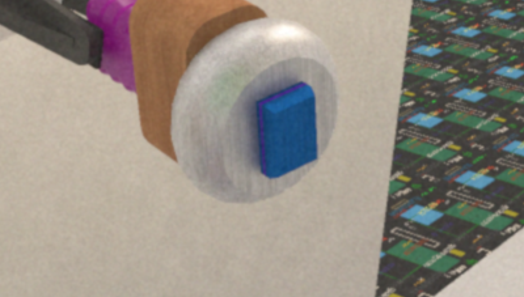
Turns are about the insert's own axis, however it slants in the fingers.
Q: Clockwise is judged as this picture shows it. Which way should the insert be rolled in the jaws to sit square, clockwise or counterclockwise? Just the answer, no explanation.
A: clockwise
